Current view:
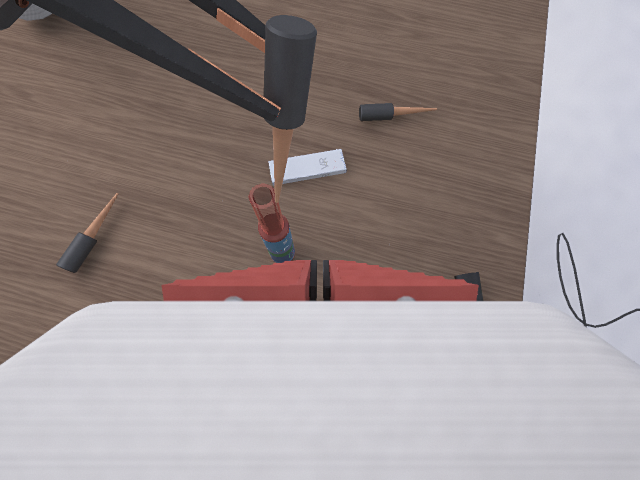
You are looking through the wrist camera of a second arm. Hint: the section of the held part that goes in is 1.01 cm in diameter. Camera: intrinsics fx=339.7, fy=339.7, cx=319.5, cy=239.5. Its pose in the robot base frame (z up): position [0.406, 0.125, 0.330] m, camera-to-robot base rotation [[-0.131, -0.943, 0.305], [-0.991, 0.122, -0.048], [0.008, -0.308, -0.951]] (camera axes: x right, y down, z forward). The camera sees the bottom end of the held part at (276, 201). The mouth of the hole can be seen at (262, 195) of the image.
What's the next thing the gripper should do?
Swing the held part's tail end 15 degrees left and 17 degrees towards the camera, pivoting on its tip. Move the held part 0.007 m left and 0.019 m away from the camera. Then guide it straight in.
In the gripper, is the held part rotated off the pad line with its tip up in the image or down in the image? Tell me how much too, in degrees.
22 degrees down
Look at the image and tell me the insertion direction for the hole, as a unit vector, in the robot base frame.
[0.00, 0.00, -1.00]
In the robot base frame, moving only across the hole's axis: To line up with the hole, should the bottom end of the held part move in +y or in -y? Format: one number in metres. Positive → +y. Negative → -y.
0.011
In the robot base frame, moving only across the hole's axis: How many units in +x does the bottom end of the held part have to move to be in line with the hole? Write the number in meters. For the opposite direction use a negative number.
0.017
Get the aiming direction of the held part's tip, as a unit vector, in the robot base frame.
[-0.32, 0.19, -0.93]
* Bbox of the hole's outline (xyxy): [252, 186, 272, 205]
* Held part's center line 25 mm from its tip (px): (279, 165)
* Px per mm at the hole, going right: 1.6
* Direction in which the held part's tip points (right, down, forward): [-0.16, 0.61, 0.78]
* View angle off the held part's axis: 44 degrees
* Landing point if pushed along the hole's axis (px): (281, 219)
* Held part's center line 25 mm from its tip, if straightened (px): (270, 179)
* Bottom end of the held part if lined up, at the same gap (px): (255, 175)
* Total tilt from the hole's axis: 22 degrees
